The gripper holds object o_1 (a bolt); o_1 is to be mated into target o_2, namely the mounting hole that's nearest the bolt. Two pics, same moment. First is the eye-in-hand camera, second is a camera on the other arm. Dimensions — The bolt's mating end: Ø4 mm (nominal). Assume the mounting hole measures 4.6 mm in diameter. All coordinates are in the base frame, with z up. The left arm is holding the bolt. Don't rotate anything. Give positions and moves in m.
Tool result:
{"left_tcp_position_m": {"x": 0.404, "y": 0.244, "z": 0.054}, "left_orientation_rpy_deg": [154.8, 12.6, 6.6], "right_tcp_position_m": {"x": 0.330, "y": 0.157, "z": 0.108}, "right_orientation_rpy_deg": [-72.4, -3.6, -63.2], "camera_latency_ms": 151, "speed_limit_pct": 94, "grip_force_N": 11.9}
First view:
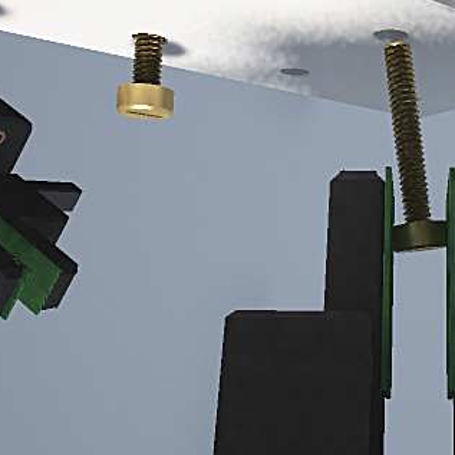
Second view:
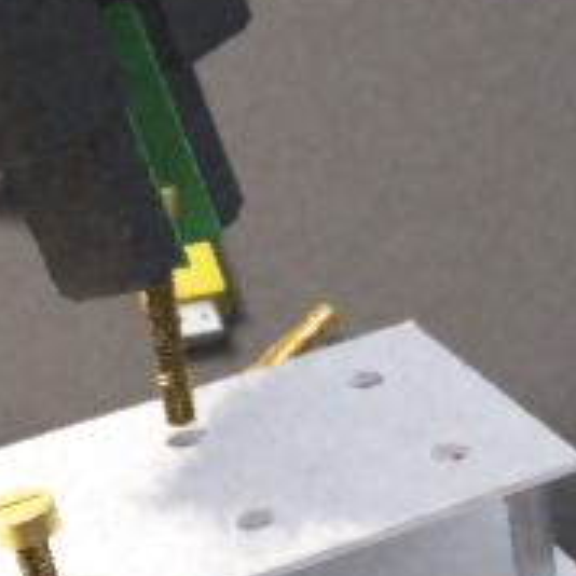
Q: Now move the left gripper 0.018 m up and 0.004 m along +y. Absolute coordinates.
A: {"x": 0.404, "y": 0.248, "z": 0.072}
